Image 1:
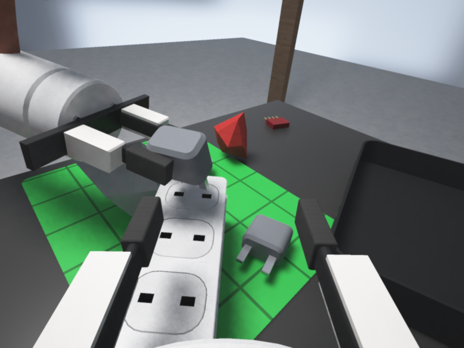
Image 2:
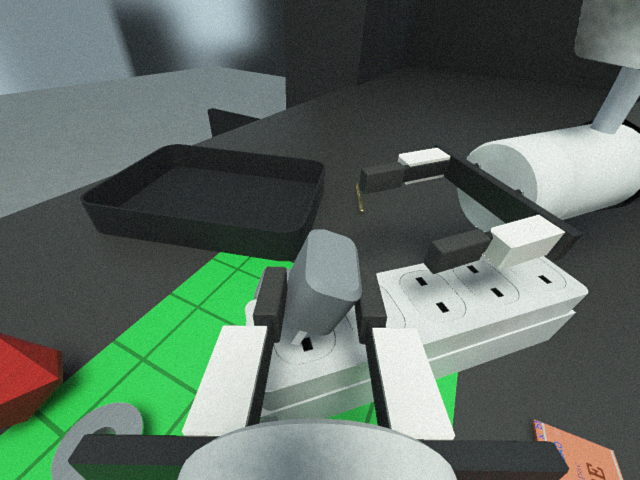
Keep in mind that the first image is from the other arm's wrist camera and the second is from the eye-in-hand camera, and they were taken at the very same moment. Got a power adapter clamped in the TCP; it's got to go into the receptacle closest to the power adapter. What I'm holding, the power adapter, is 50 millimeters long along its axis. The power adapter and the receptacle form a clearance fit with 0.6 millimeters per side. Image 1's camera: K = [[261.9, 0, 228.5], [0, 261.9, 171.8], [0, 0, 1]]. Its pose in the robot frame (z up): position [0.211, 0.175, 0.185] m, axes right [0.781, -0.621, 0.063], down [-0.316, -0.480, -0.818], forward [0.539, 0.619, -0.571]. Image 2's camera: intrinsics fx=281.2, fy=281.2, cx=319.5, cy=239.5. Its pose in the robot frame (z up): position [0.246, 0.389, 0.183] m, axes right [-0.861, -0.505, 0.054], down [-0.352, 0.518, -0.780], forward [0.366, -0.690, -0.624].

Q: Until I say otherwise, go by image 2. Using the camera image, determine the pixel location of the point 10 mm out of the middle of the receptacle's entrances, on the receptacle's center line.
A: (301, 315)

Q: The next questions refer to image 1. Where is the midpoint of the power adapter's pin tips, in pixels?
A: (192, 184)

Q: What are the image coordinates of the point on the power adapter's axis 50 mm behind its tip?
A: (174, 138)

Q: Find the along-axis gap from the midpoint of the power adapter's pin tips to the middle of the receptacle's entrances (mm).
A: 9 mm

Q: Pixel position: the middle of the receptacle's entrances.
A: (192, 195)

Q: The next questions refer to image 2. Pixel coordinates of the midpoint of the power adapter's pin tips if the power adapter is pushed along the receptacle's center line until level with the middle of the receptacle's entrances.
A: (296, 329)

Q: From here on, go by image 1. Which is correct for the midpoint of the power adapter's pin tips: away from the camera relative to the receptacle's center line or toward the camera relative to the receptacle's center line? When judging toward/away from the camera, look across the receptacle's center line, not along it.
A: away

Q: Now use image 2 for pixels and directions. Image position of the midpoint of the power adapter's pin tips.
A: (296, 319)

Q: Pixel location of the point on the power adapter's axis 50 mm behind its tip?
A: (336, 257)

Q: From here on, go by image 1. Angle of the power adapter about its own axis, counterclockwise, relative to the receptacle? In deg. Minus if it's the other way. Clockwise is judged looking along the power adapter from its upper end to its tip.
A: -19

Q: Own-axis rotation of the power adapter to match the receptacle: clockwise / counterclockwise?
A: counterclockwise

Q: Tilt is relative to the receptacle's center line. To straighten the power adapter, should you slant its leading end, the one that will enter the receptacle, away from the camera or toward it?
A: toward

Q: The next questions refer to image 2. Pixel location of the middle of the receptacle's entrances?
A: (301, 326)

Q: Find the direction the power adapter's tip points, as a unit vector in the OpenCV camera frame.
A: [-0.38, 0.69, 0.61]

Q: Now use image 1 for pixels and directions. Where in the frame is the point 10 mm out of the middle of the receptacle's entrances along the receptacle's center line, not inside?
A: (192, 185)

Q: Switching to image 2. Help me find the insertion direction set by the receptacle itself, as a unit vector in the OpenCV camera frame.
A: [-0.05, 0.78, 0.62]

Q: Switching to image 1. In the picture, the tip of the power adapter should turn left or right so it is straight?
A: left

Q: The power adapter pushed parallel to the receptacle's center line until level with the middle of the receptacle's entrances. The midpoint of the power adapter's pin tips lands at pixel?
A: (192, 192)

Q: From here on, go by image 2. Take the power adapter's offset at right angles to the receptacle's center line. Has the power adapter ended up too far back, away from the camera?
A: No
